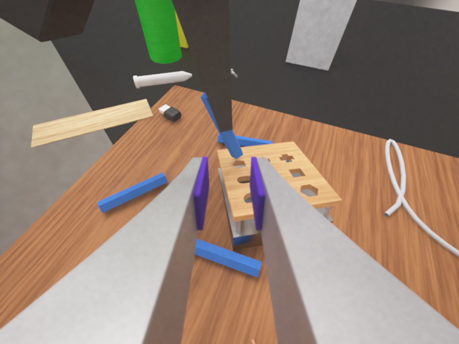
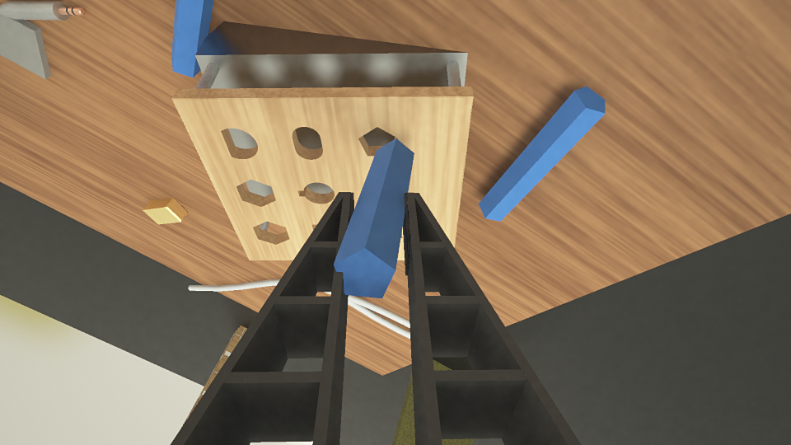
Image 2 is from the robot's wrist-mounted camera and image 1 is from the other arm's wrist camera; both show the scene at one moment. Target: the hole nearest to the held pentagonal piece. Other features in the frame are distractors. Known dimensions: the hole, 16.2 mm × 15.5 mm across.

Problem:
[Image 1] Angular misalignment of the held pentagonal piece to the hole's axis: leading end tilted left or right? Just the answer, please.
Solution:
right
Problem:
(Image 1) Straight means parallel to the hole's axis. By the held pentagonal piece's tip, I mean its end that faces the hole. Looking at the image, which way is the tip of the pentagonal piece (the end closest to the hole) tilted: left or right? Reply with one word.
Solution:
right
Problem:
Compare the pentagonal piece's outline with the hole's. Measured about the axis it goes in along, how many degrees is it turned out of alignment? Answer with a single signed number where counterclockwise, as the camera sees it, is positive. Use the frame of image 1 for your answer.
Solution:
-3 degrees
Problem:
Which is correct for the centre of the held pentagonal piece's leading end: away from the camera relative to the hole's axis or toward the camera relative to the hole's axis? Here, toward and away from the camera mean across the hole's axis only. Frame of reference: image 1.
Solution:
away
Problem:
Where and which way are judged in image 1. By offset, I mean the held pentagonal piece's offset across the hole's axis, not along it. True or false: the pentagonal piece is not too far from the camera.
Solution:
False
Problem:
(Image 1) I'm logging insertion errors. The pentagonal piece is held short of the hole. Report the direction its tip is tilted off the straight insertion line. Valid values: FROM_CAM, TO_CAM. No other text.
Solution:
FROM_CAM
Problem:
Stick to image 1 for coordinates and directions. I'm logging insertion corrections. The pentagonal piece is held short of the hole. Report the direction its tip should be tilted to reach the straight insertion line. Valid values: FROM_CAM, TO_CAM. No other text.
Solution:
TO_CAM
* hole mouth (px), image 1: (239, 163)
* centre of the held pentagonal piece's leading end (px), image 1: (237, 154)
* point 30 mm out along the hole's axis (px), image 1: (239, 141)
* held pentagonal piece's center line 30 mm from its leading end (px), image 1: (228, 135)
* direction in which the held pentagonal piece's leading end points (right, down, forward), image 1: [0.37, 0.64, 0.67]
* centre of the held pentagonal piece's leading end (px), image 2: (395, 157)
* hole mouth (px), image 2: (378, 143)
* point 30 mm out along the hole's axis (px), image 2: (374, 197)
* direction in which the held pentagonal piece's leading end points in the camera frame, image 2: [0.08, -0.48, 0.87]
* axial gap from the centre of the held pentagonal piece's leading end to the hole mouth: 9 mm
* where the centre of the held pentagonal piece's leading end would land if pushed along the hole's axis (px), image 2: (395, 142)
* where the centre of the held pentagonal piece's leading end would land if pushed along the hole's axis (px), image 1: (237, 160)
